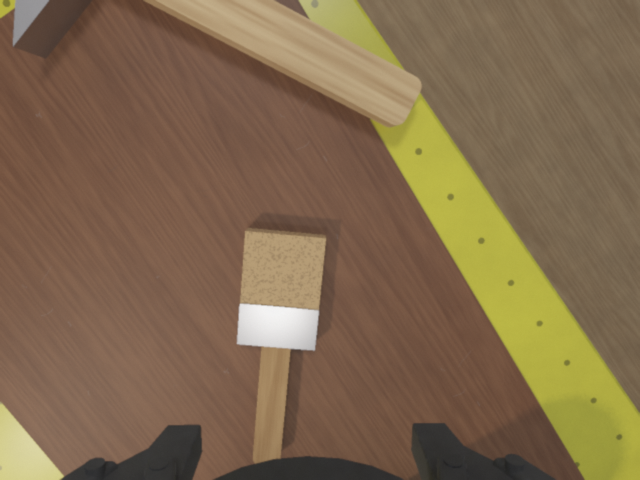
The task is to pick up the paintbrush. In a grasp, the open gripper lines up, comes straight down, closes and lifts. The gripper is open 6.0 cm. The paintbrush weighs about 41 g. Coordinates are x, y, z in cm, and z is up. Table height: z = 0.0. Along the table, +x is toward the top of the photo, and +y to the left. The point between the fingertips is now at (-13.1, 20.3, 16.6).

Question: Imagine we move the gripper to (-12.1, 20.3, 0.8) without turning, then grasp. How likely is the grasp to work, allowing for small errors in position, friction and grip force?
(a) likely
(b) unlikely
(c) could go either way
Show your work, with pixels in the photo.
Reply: Open fingertips: (259, 269) and (356, 269)
Their height above the table: 0.8 cm
Way in: a finger hits the paintbrush at (257, 263).
Answer: b

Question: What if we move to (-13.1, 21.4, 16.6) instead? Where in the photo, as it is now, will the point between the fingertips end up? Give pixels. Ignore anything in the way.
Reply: (268, 439)

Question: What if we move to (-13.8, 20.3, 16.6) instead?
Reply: (307, 461)
